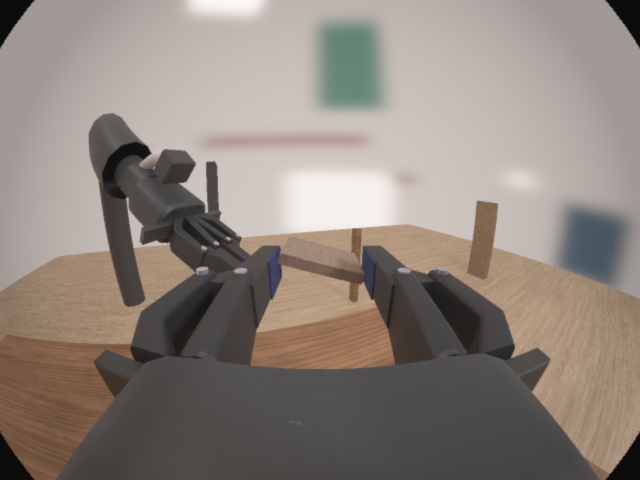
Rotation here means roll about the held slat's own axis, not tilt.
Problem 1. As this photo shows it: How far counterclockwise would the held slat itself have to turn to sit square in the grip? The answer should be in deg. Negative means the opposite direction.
15
